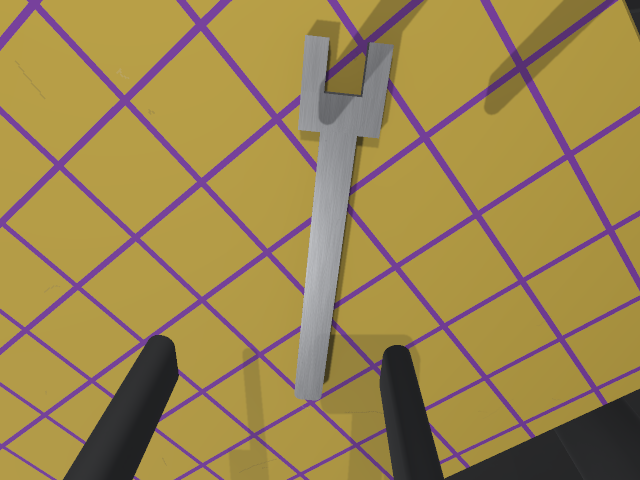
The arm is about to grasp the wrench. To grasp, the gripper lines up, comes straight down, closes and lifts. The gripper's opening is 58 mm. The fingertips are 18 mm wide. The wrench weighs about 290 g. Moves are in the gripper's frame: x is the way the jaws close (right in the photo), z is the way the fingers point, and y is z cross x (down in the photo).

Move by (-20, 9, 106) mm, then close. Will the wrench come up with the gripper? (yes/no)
no

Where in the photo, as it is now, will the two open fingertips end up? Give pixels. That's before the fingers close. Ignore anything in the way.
(207, 233) and (316, 238)

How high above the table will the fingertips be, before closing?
0 mm

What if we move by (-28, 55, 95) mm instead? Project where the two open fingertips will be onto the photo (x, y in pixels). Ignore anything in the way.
(194, 316) and (300, 320)

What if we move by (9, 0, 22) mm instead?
(227, 314) and (400, 321)

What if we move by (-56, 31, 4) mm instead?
(17, 418) and (196, 425)
